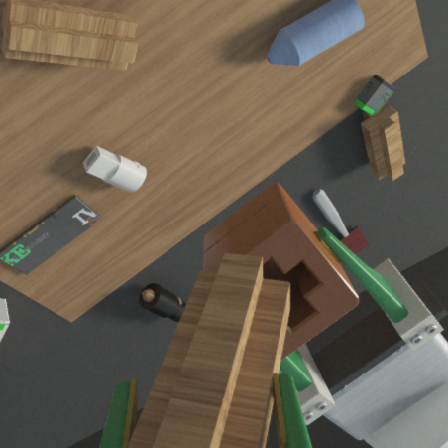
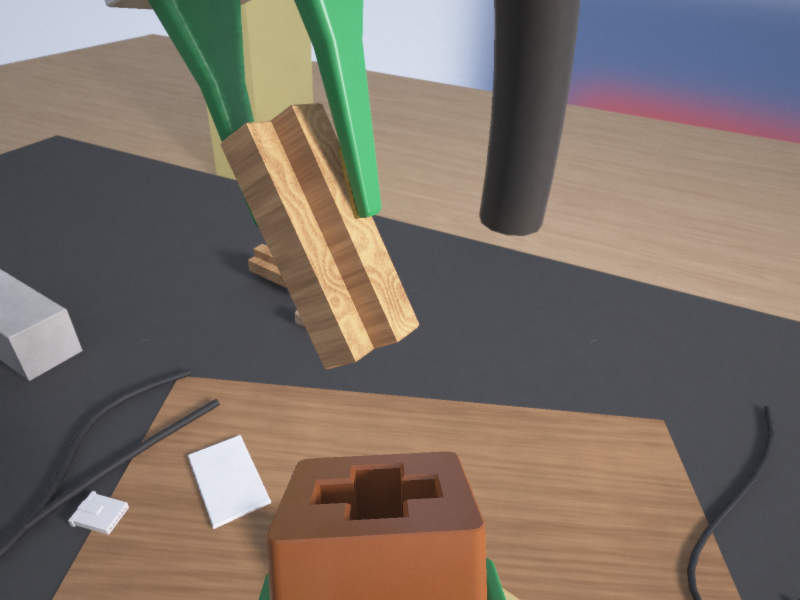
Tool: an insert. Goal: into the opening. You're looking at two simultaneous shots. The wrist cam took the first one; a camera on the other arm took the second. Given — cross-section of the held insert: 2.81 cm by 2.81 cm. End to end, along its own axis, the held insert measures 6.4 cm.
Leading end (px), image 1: [245, 289]
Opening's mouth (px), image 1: [281, 295]
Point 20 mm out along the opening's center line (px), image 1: [289, 324]
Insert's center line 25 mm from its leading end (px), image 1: [226, 352]
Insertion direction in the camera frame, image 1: [-0.04, -0.23, 0.97]
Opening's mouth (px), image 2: [377, 488]
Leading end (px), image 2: [371, 345]
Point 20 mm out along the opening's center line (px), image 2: [373, 405]
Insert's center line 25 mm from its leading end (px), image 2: [334, 263]
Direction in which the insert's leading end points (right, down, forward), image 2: [0.40, 0.91, 0.11]
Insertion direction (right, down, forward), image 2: [0.04, 1.00, 0.08]
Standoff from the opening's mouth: 30.4 mm
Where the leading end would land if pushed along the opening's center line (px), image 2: [375, 450]
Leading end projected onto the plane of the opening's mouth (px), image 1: [239, 249]
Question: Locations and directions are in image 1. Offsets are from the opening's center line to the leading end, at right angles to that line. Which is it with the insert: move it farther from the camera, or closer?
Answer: Move it farther from the camera, 22.1 mm.
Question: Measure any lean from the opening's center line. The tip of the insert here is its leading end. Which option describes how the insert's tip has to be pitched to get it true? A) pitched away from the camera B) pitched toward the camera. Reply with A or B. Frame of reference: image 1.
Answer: A
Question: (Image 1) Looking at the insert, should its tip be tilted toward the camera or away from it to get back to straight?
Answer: away
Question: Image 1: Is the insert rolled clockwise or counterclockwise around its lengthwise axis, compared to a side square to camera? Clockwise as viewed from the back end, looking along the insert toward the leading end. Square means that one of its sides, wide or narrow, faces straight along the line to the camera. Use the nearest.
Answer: Counterclockwise
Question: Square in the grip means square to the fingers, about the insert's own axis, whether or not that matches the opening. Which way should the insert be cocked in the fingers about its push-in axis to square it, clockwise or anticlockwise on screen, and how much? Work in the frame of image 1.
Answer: clockwise, 2°
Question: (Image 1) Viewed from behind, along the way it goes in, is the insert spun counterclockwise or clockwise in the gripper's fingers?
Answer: counterclockwise
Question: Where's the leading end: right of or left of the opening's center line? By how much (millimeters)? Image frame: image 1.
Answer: Left, 11.8 mm
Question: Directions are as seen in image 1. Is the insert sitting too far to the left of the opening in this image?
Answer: Yes
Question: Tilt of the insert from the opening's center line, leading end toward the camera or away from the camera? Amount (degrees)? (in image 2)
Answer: Away, 1°
